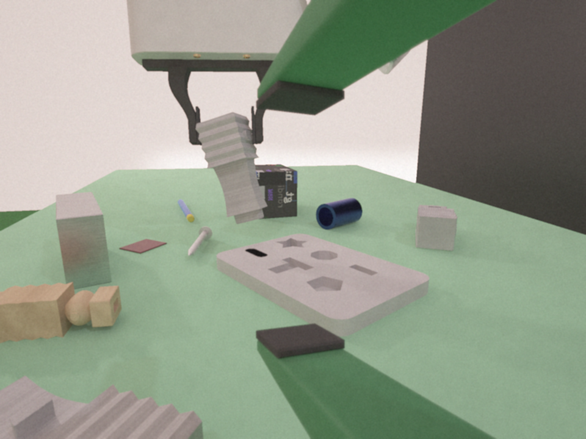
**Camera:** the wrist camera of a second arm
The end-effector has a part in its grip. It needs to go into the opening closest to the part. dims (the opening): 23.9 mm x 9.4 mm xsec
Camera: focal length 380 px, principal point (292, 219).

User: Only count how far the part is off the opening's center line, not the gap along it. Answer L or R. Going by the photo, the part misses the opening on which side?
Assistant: L
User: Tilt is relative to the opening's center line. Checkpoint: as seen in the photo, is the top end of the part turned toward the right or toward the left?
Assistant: left
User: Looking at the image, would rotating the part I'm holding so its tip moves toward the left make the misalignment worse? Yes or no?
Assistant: No
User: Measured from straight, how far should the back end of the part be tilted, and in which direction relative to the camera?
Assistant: 11°, toward the camera
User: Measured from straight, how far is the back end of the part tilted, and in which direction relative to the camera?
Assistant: 11°, away from the camera
